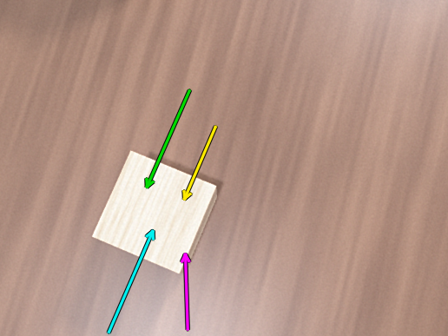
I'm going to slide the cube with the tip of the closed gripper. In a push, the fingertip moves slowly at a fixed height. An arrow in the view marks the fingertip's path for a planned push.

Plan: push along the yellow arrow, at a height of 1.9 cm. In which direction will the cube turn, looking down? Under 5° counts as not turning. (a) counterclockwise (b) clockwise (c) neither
b

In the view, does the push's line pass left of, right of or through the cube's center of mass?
Right of it

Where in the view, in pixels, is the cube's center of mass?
[159, 215]

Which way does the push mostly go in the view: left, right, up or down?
down

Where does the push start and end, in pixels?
From [215, 126] to [184, 198]
